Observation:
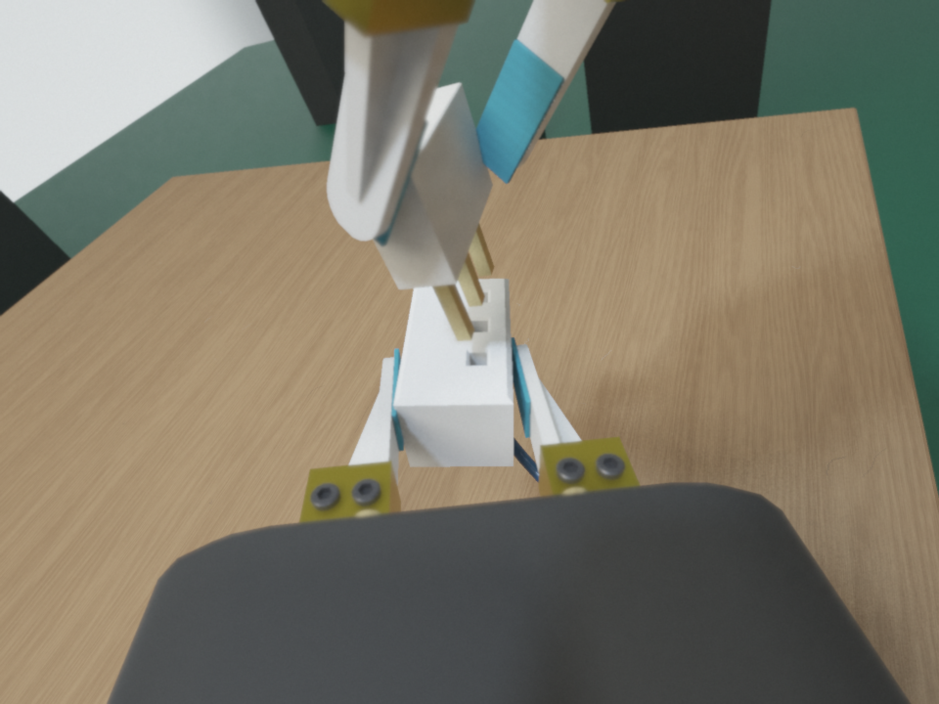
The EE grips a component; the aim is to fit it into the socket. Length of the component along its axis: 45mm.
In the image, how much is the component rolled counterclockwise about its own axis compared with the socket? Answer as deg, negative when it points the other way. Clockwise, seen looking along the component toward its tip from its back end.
-12
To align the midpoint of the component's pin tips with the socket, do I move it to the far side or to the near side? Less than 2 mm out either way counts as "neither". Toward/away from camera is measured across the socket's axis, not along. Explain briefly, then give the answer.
Tip at (477, 301), socket at (479, 324)
Gap along the axis ≈ 8.0 mm
Pushed straight in, it lands at (478, 324)
Its miss has a component of 0.4 px to the near side
Scale that way ≈ 2.54 px/mm
Offset = 0.4 / 2.54 = 0.2 mm
=> neither
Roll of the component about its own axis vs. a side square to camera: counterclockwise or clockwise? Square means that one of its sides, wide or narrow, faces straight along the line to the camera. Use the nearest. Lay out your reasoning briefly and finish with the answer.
Across its tip, its midline runs from (470, 302) to (483, 301)
Square to the camera, that would run from (470, 304) to (483, 298)
So it's rolled about 27° clockwise
=> clockwise
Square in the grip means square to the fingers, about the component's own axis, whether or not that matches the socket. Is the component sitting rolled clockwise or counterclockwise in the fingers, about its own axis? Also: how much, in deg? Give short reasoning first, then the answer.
Across its tip, its midline runs from (470, 302) to (483, 301)
Square in the fingers, that would run from (471, 300) to (482, 302)
So it's rolled about 21° counterclockwise
=> 21° counterclockwise
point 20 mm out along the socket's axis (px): (474, 261)
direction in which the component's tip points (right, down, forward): [0.31, 0.68, 0.67]
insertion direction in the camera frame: [0.06, 0.70, 0.71]
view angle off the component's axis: 53°
